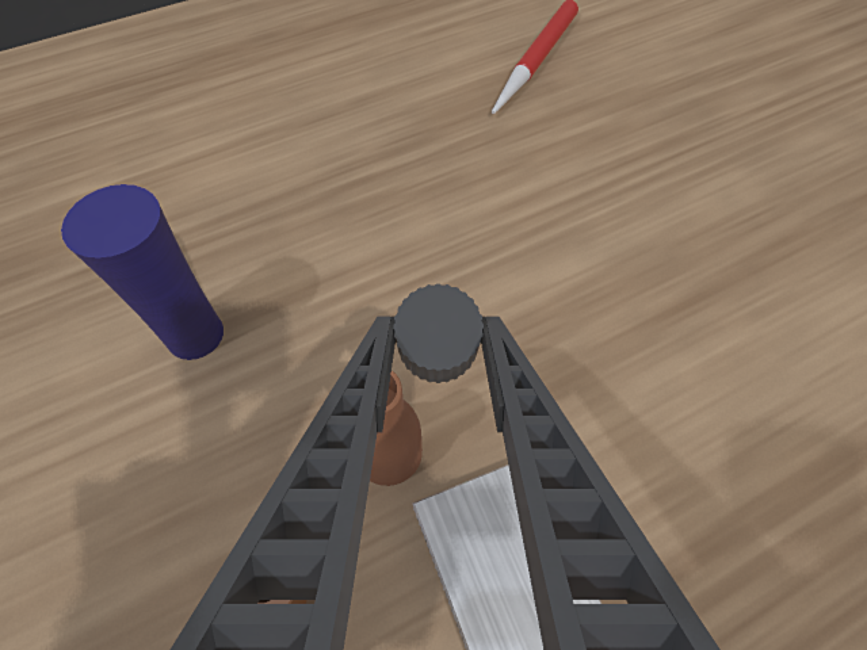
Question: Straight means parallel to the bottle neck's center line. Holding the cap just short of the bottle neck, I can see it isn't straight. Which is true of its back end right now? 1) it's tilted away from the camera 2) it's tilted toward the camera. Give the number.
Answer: 2

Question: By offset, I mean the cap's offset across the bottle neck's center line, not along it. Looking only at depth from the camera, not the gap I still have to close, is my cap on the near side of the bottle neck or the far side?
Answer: It's on the far side.

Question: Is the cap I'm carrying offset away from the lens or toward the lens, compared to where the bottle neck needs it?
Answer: It's offset away from the lens.

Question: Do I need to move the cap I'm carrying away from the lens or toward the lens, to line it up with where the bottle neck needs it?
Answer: I need to move it toward the lens.

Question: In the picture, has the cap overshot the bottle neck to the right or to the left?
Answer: It has overshot to the right.

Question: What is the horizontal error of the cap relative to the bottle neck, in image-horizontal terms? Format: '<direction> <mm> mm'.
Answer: right 18.2 mm

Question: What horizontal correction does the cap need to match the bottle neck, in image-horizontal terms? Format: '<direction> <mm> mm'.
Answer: left 18.2 mm
